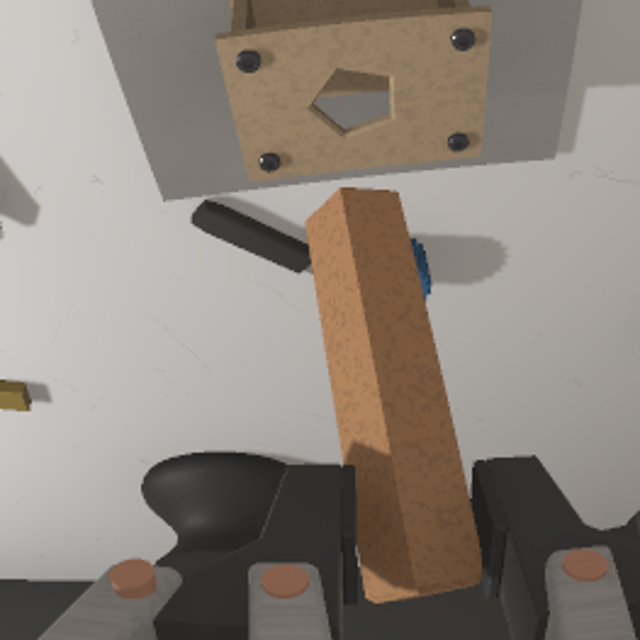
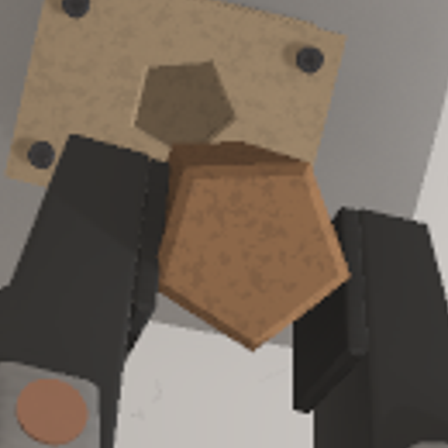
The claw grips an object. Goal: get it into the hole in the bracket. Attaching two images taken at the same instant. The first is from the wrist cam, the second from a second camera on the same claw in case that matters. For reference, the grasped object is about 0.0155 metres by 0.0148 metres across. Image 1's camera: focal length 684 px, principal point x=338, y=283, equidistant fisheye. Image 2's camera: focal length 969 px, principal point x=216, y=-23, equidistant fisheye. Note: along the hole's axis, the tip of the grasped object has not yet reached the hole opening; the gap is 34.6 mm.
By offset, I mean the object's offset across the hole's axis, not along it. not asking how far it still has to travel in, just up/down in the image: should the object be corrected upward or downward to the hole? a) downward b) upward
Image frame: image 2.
b
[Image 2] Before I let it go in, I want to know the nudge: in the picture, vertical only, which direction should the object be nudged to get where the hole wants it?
Up
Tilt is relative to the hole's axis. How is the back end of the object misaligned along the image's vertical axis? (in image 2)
Tilted up
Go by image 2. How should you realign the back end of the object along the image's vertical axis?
Tilt it down
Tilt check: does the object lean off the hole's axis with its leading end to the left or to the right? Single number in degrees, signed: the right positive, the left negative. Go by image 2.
2
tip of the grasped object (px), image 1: x=354, y=210
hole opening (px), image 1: x=355, y=103
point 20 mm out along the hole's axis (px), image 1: x=366, y=170
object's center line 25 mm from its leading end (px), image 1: x=383, y=353
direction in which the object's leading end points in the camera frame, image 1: [-0.15, -0.87, 0.48]
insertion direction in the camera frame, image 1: [-0.08, -0.79, 0.60]
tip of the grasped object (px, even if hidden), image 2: x=208, y=190
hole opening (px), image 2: x=181, y=106
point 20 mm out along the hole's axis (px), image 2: x=189, y=127
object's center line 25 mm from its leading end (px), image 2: x=220, y=208
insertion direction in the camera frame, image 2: [-0.09, -0.02, 1.00]
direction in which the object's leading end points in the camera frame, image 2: [-0.06, 0.14, 0.99]
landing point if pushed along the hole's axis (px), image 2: x=191, y=141
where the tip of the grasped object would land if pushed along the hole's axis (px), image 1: x=338, y=83
